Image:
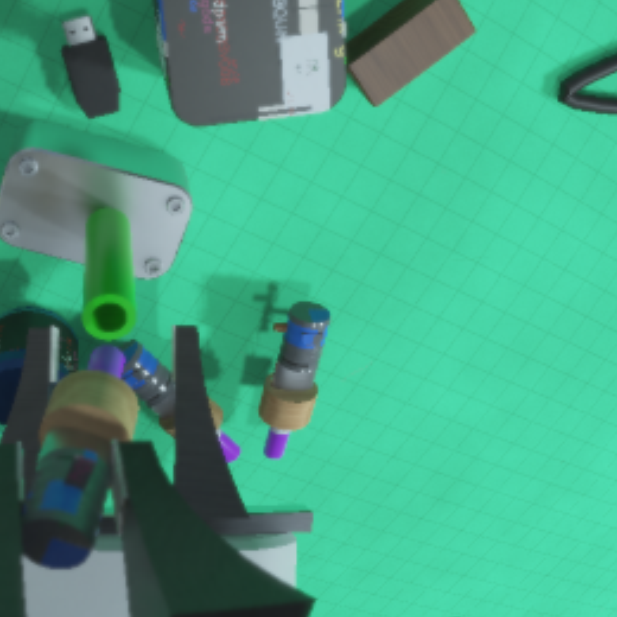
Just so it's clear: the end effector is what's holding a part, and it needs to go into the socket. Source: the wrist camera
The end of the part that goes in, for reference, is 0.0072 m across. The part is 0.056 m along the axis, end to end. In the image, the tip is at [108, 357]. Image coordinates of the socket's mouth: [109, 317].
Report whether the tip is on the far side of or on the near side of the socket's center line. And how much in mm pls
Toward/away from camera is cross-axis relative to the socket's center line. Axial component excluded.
2.1 mm to the far side
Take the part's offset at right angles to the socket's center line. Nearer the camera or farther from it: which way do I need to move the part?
Nearer the camera.
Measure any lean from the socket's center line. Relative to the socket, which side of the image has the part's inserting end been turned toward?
Right
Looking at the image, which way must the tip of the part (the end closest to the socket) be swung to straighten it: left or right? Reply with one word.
left
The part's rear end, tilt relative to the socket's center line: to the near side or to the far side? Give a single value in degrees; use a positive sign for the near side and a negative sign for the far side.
1
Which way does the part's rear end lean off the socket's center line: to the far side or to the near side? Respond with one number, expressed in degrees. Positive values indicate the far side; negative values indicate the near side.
-1
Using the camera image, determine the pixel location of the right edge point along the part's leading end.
[124, 359]
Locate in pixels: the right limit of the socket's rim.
[127, 317]
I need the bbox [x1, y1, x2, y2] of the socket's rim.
[91, 302, 127, 332]
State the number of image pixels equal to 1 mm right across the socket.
4.5
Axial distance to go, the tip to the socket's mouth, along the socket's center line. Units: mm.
12.7 mm
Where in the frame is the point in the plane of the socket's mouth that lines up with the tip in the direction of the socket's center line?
[107, 325]
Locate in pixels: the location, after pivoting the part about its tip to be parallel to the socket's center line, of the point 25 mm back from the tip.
[108, 433]
